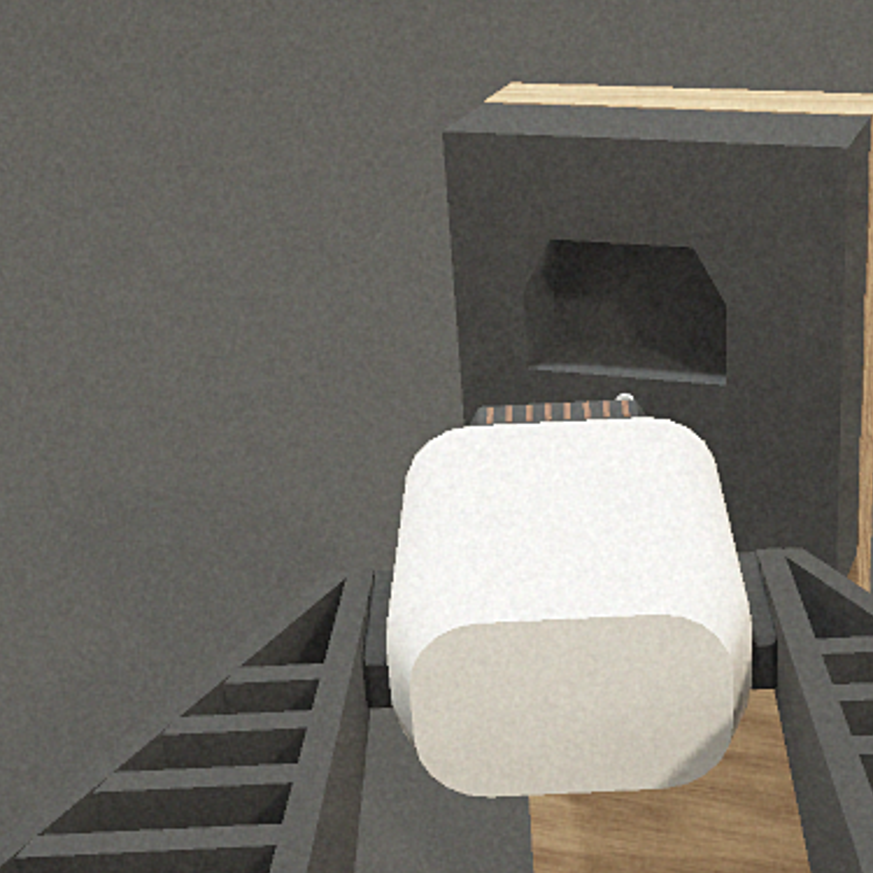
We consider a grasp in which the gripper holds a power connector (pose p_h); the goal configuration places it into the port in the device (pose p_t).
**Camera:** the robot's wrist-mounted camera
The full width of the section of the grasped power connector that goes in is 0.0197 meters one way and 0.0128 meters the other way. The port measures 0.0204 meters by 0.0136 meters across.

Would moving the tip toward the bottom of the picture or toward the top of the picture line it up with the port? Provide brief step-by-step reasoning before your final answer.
Tip at [560, 468], port at [623, 311]
Gap along the axis ≈ 19.1 mm
Pushed straight in, it lands at [623, 389]
Its miss has a component of 78.0 px toward the bottom of the picture
Scale that way ≈ 9.57 px/mm
Offset = 78.0 / 9.57 = 8.2 mm
Final answer: Up

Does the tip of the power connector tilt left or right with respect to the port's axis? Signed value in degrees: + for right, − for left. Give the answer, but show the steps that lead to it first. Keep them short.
Tip at [560, 468]
30 mm back along its center line: [568, 634]
If it were straight, that would be at [432, 628]
The difference has a component of 129.8 px right
At about 12.61 px/mm, that's 129.8 / 12.61 = 10.3 mm
Its back end leans asin(10.3 / 30) = 20° that way, so its tip points left
Final answer: -20

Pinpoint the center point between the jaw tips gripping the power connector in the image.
[566, 583]

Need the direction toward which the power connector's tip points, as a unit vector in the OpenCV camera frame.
[-0.02, -0.45, 0.89]

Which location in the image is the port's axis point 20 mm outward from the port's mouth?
[555, 387]
